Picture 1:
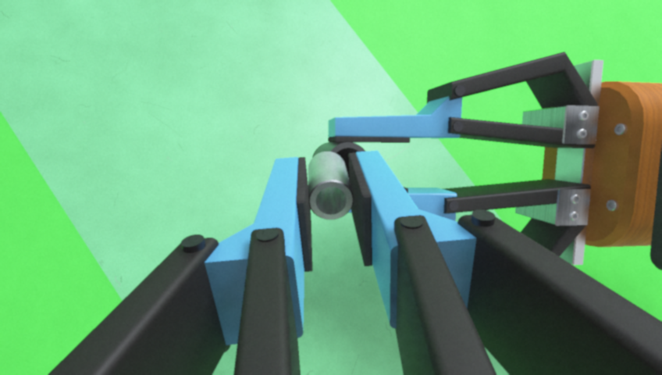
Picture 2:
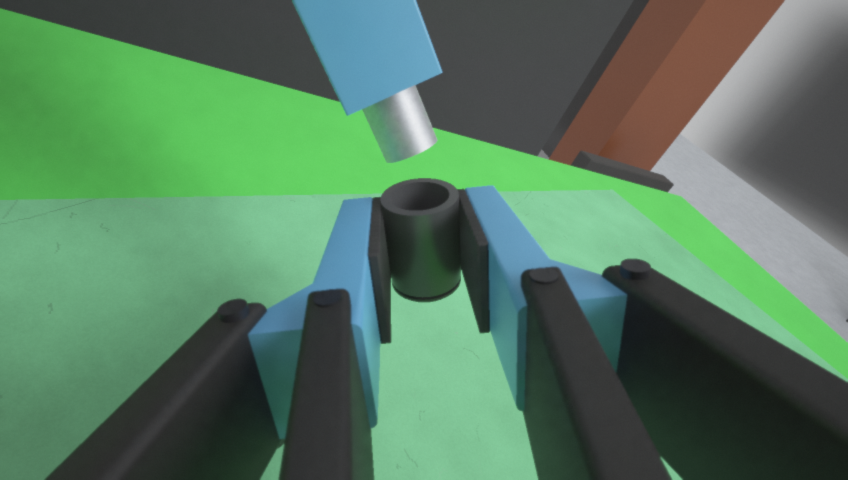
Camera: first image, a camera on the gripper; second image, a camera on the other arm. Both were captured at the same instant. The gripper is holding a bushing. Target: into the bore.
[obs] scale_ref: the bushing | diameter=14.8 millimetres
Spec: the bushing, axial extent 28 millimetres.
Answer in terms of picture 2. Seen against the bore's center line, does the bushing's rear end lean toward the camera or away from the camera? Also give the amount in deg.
11° away
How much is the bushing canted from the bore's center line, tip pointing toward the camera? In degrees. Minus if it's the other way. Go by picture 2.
11
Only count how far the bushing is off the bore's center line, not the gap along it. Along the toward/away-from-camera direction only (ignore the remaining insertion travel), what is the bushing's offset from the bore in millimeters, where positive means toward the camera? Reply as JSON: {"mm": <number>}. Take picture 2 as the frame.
{"mm": -11}
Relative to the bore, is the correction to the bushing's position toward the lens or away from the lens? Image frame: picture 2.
Toward the lens
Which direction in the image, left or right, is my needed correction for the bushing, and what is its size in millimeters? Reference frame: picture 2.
Right, 1 mm
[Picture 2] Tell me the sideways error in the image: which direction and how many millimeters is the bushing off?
Left, 1 mm
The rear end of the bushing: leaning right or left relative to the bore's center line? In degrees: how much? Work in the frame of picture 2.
18° left
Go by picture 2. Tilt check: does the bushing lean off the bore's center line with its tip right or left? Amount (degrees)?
18° right
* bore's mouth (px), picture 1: [348, 165]
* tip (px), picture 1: [326, 169]
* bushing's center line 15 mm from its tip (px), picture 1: [329, 184]
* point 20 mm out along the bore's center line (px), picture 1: [365, 169]
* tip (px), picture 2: [411, 150]
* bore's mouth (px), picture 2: [419, 195]
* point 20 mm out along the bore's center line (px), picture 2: [413, 118]
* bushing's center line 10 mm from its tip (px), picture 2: [396, 115]
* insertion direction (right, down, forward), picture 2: [0.07, 0.83, 0.56]
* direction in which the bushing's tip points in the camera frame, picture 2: [0.39, 0.85, 0.37]
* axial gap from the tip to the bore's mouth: 7 mm
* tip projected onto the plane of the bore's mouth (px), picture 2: [413, 176]
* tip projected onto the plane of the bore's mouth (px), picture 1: [322, 167]
